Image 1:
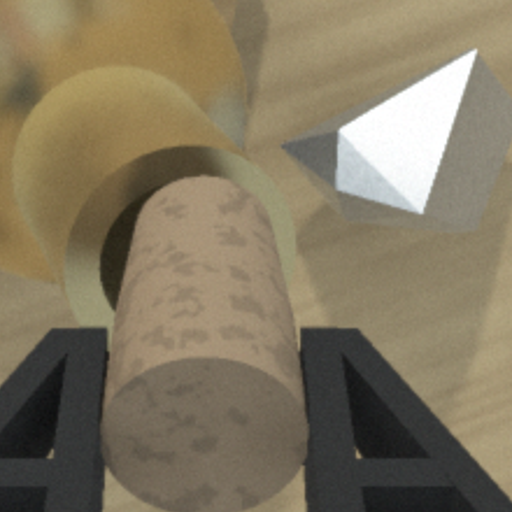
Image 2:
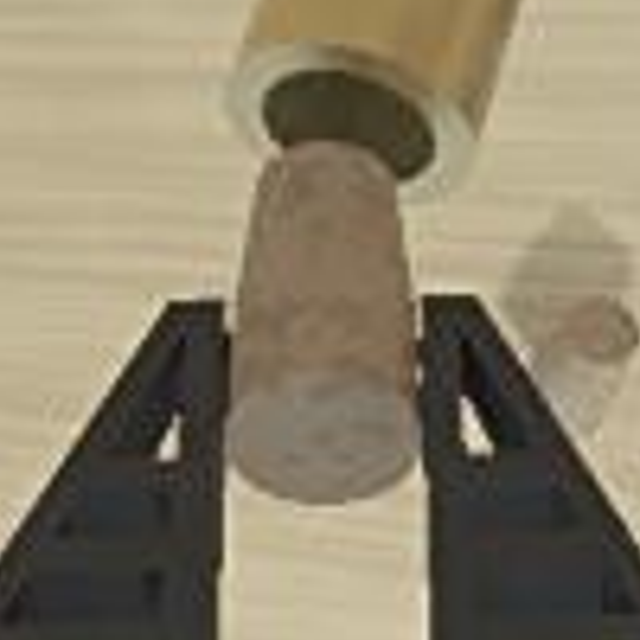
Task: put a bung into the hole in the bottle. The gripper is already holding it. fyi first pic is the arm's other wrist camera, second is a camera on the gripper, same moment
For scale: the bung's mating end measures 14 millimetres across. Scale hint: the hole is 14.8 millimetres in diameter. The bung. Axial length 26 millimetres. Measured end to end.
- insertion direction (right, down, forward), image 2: [0.27, -0.84, 0.47]
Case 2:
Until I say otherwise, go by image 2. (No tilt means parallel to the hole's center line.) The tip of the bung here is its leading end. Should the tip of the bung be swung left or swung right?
It should be swung right.
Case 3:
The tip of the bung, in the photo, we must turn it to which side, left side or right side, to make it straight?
right
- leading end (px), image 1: (203, 235)
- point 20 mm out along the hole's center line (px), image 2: (278, 335)
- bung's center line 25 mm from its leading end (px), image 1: (204, 427)
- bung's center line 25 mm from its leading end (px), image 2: (323, 427)
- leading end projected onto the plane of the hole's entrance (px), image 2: (339, 155)
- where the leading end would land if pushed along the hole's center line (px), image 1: (191, 219)
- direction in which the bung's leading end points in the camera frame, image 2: [0.00, -0.75, 0.67]
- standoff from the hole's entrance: 4 mm
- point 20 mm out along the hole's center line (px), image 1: (249, 355)
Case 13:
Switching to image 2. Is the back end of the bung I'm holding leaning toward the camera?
Yes.
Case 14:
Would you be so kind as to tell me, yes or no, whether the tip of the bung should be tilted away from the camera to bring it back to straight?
No
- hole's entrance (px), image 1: (182, 261)
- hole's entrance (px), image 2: (348, 129)
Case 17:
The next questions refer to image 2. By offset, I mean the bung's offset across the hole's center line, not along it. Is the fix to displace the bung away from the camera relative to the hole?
No
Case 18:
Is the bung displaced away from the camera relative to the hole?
Yes
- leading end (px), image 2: (325, 195)
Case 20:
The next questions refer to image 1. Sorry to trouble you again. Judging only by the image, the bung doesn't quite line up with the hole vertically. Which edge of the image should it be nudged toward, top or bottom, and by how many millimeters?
Bottom, 4 mm
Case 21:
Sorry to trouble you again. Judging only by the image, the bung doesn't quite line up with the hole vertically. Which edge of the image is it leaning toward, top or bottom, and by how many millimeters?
Top, 4 mm
